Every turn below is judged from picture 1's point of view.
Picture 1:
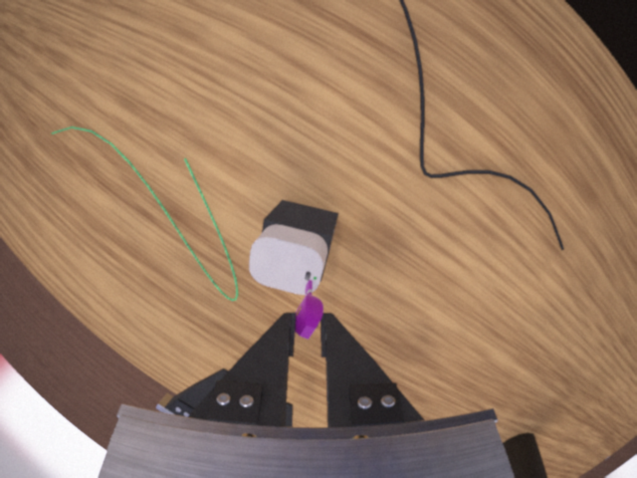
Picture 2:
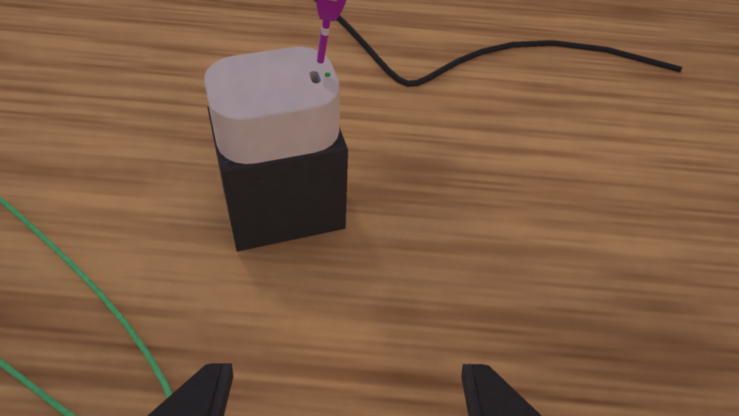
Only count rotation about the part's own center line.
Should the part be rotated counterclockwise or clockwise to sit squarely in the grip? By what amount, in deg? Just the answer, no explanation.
27° counterclockwise
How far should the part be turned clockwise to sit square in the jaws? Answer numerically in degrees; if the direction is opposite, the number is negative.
-27
